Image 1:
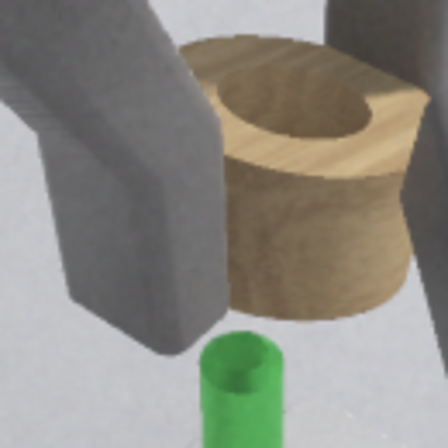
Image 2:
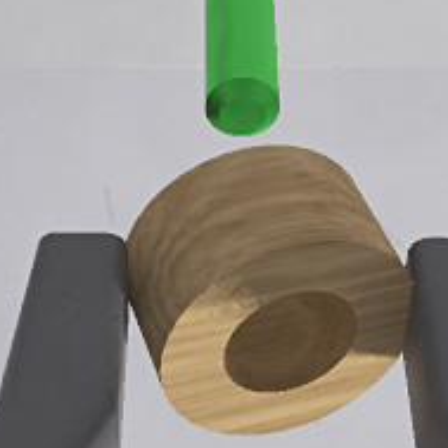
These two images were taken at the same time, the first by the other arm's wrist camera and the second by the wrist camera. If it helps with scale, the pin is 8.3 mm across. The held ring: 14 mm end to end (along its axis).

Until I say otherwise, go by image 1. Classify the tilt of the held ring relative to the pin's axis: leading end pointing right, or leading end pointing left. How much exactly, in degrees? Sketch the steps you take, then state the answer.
Leading end at (264, 241)
10 mm back along its center line: (284, 146)
If it were straight, that would be at (264, 161)
The difference has a component of 20.8 px right
At about 11.63 px/mm, that's 20.8 / 11.63 = 1.8 mm
Its back end leans asin(1.8 / 10) = 10° that way, so its leading end points left
Final answer: Left, 10°
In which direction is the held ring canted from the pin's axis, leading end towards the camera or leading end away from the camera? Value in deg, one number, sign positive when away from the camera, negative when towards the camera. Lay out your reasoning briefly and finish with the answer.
If it were straight, the held ring would be seen about 44° from end-on
It's seen about 59° from end-on
Its back end leans 59 - 44 = 15° away from the camera, so its leading end points towards the camera
Final answer: -15
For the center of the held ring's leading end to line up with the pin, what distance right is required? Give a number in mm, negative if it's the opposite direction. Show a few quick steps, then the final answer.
Leading end at (264, 241), pin at (241, 351)
Gap along the axis ≈ 17.2 mm
Pushed straight on, it lands at (264, 366)
Its miss has a component of 23.2 px right
Scale that way ≈ 10.48 px/mm
Offset = 23.2 / 10.48 = 2.2 mm
Final answer: -2.2
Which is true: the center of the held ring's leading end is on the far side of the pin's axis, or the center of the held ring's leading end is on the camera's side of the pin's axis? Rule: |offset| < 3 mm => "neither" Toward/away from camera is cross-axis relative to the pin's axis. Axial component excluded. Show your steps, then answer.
Image 1: leading end at (264, 241), pin at (241, 351)
Image 2: leading end at (243, 244), pin at (242, 116)
Let g be the gap along the axis, d the offset away from image 1's camera, and s the offset to the right in image 1
s ≈ 2.2 mm
In image 1 it looks 9.9 mm out along the axis: 0.66 g + 0.75 d - 0.01 s = 9.9
In image 2 it looks 12.9 mm out along the axis: 0.62 g - 0.46 d + 0.64 s = 12.9
Solving: g = 17.2 mm, d = -1.9 mm
Final answer: neither
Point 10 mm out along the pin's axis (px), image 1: (240, 280)
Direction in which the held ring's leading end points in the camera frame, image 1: [-0.08, 0.87, 0.49]
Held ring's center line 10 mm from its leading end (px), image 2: (275, 311)
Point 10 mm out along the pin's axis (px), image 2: (244, 176)
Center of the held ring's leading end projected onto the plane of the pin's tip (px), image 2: (240, 137)
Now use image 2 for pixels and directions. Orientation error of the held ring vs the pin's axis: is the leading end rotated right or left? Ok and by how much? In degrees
Left, 17°
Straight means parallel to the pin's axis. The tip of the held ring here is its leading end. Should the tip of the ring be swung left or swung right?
It should be swung right.
